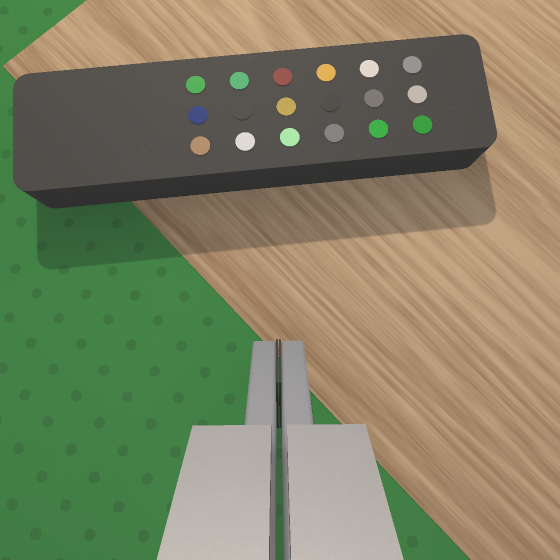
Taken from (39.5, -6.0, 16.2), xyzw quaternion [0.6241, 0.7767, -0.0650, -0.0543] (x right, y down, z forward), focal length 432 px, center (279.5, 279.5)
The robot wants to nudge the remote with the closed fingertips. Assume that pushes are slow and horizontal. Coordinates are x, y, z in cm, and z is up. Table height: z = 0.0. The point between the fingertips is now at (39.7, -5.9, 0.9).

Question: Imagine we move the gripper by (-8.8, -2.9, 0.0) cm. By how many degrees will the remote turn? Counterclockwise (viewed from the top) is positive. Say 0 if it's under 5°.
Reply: 0

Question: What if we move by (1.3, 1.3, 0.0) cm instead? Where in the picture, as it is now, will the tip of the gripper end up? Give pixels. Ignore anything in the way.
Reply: (307, 405)
